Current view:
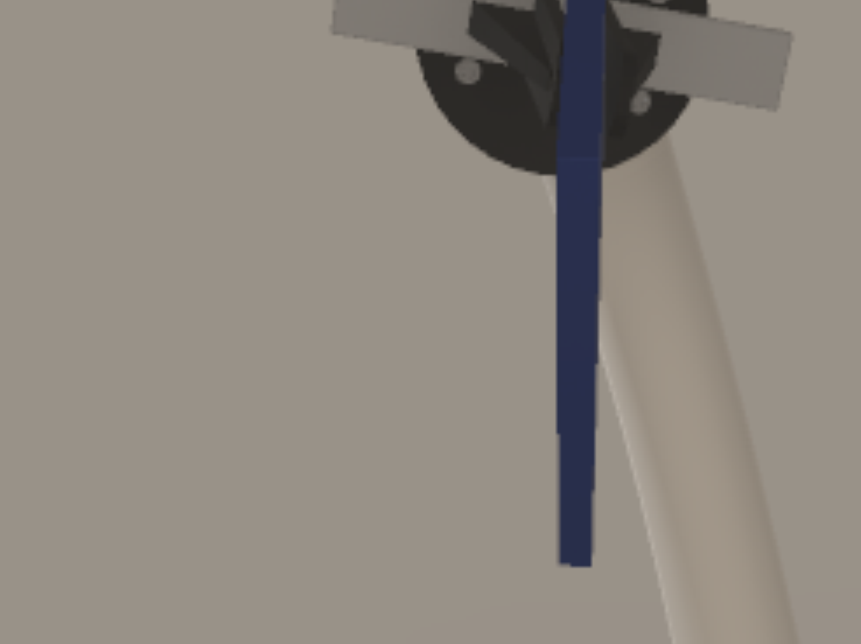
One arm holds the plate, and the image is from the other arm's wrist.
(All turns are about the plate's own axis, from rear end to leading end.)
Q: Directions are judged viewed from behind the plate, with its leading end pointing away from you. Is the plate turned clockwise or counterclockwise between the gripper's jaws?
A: clockwise
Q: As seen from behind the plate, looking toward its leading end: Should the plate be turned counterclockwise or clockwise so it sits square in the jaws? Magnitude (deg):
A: 10° counterclockwise
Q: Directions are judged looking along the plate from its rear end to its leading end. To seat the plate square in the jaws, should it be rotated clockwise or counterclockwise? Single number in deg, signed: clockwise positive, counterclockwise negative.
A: -10
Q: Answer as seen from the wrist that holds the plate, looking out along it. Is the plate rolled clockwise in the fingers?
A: yes
